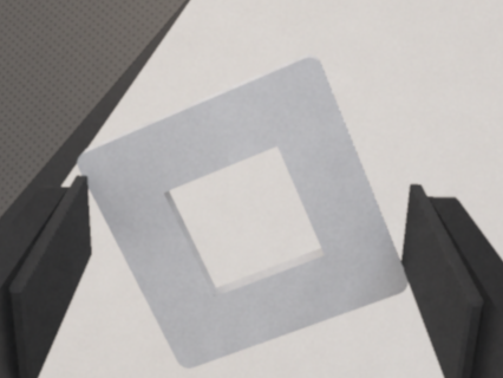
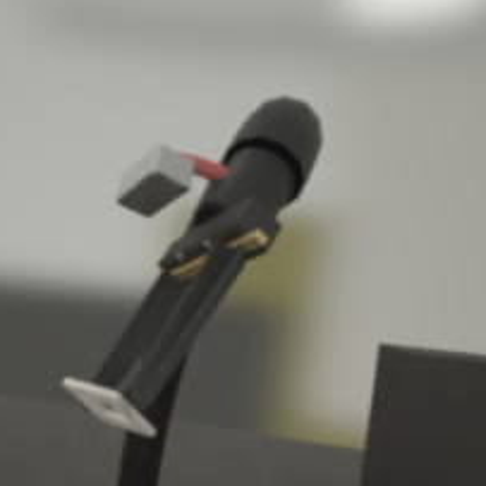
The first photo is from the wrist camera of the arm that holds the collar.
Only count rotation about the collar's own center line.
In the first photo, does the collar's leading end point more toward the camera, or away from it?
away
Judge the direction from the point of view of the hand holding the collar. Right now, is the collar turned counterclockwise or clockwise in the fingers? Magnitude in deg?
counterclockwise, 25°
